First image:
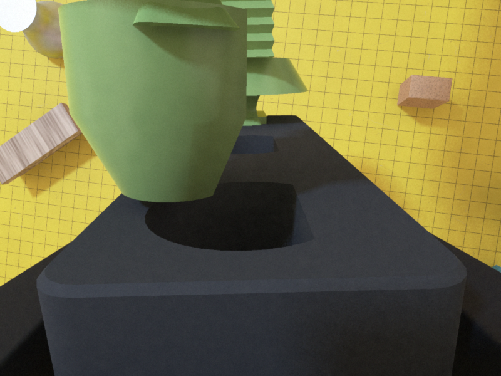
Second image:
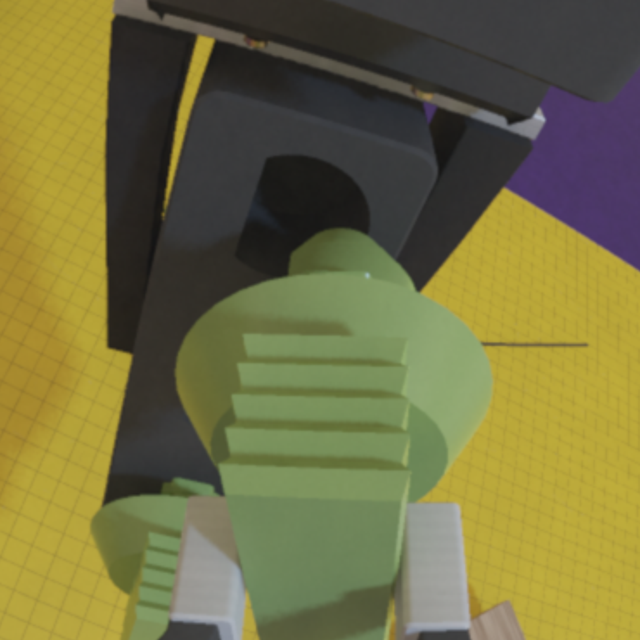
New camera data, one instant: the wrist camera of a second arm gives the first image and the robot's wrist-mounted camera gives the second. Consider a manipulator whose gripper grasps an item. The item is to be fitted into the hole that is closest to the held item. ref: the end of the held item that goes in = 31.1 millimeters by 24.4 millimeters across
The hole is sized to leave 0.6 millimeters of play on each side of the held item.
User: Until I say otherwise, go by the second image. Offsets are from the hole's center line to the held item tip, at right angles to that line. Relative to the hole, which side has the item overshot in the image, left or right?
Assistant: Right

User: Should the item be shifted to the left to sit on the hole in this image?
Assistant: Yes

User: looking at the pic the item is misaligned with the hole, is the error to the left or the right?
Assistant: to the right

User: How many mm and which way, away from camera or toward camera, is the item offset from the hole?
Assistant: 9 mm away from the camera.

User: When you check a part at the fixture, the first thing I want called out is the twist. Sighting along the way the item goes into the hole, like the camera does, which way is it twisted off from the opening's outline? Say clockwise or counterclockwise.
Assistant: counterclockwise

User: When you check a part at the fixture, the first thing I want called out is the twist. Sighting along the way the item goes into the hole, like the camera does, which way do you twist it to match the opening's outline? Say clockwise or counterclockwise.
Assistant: clockwise

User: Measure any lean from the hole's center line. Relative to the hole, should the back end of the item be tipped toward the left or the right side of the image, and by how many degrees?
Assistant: Toward the right side, 2.3 degrees

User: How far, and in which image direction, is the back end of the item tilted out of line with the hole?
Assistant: 2.3° to the left
